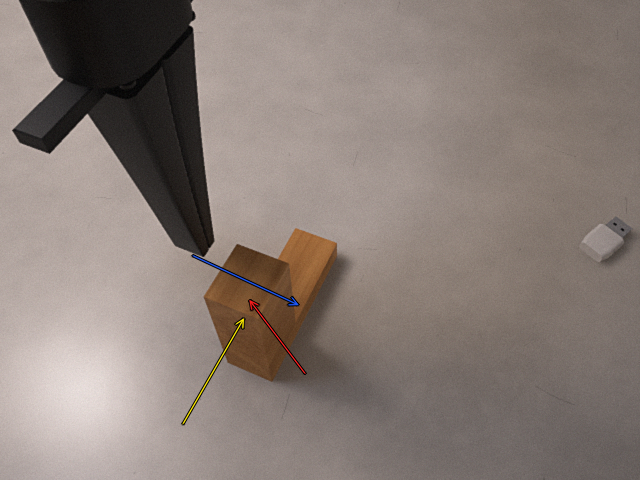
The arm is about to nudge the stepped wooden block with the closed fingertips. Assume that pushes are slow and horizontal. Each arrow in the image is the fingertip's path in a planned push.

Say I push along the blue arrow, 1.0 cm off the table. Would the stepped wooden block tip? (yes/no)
no
